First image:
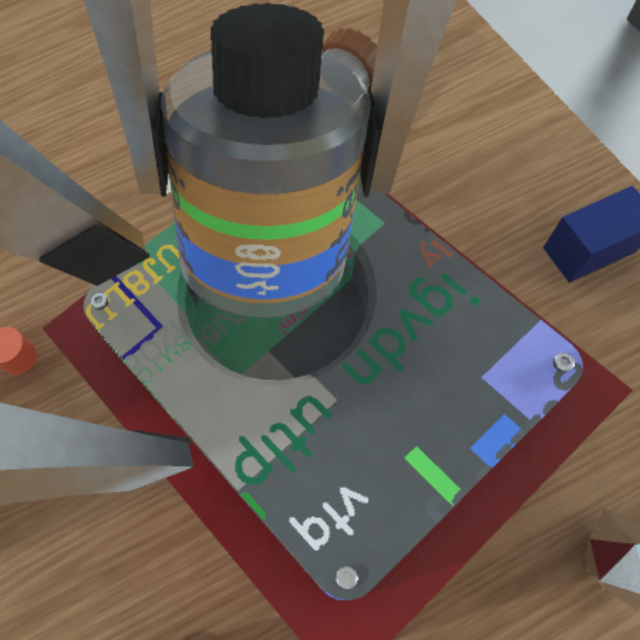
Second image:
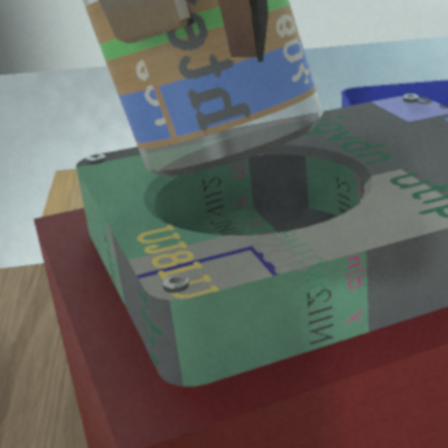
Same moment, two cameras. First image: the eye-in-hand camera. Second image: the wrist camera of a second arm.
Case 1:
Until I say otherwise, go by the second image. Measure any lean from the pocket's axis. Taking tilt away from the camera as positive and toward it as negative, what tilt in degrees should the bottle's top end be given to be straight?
-11°
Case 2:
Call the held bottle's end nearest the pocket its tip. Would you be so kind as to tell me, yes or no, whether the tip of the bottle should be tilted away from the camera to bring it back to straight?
Yes
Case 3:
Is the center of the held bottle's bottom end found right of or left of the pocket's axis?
Left
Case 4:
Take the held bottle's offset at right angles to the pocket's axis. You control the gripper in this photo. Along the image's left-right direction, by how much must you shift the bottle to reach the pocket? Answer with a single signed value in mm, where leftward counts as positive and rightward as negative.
-4.2 mm
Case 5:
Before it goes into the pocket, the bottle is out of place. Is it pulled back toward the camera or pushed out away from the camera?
Pulled back
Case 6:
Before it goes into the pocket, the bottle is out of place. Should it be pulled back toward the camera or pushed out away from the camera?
Pushed out
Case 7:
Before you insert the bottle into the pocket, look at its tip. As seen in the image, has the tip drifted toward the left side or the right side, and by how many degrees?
The right side, 13 degrees
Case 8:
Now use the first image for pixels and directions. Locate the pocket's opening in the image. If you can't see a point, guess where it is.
(275, 290)
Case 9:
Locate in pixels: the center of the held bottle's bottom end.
(262, 260)
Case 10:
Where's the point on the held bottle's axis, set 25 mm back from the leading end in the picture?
(263, 182)
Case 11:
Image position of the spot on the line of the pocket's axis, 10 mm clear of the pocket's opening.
(273, 272)
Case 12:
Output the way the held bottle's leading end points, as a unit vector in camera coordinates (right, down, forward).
[0.00, 0.63, 0.78]
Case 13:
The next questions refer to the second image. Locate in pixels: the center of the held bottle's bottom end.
(237, 147)
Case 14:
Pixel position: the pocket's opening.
(259, 184)
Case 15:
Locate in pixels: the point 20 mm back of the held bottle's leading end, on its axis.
(209, 63)
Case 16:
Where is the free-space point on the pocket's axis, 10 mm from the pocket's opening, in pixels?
(255, 145)
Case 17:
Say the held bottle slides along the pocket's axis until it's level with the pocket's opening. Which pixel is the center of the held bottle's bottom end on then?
(242, 188)
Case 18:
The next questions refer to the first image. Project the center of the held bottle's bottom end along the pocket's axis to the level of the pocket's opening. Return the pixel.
(265, 279)
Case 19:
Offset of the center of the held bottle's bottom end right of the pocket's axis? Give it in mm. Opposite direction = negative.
-2.3
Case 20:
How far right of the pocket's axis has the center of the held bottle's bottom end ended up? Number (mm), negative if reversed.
-2.3
